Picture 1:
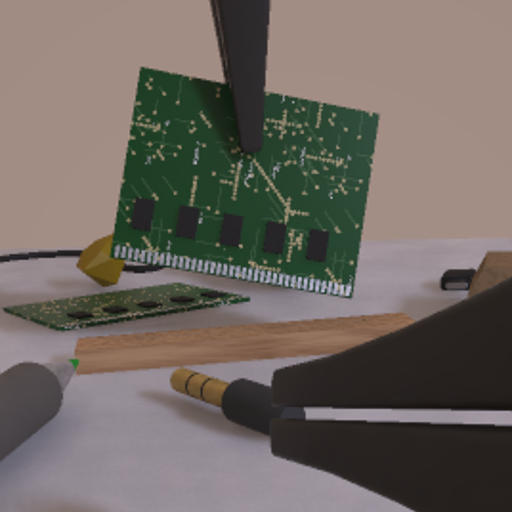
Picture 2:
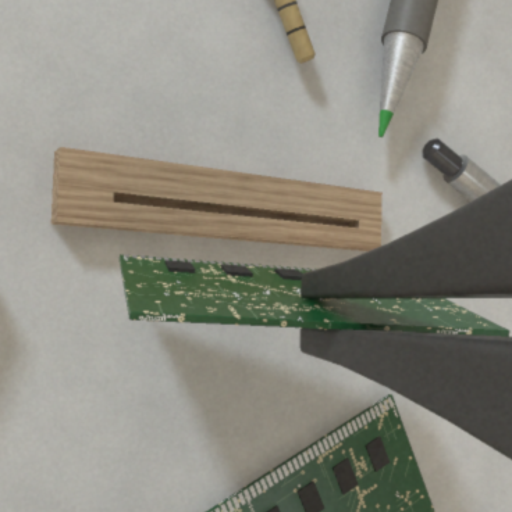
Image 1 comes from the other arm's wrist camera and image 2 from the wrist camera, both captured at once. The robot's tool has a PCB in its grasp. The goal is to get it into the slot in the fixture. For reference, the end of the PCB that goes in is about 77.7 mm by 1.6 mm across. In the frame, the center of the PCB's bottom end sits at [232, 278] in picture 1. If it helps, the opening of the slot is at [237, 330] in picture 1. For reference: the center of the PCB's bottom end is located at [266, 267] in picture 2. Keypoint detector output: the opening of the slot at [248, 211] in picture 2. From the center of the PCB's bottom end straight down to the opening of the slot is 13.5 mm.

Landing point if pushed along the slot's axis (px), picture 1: [235, 320]
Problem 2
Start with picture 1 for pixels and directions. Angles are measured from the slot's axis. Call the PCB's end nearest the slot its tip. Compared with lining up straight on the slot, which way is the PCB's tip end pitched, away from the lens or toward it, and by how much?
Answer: Toward the lens, 15°
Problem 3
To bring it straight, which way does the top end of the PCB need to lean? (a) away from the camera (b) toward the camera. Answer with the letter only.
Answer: b
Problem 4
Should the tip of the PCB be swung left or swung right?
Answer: It should be swung right.
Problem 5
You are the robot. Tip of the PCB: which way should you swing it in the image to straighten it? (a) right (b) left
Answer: a
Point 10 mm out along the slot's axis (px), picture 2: [264, 208]
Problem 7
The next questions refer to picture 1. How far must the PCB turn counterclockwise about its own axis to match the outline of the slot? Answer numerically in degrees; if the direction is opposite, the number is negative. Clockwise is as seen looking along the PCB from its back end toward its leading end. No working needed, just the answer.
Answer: 0
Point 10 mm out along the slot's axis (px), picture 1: [235, 297]
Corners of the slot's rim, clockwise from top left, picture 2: [116, 192], [357, 219], [357, 228], [115, 202]
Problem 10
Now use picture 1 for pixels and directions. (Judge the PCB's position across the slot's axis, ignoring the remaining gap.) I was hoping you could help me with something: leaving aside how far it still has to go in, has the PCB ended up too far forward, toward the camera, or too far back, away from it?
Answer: back
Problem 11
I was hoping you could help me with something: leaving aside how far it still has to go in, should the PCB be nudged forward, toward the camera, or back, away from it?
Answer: forward
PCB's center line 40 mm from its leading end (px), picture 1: [251, 154]
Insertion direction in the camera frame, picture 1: [0.05, 0.97, 0.22]
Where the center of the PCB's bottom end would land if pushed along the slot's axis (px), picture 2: [244, 269]
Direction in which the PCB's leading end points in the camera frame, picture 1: [-0.15, 0.99, -0.05]
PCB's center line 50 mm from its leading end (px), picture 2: [319, 312]
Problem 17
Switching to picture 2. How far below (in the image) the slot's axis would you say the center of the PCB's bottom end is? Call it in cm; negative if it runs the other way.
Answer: 1.63
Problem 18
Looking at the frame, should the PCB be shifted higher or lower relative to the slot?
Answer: Higher
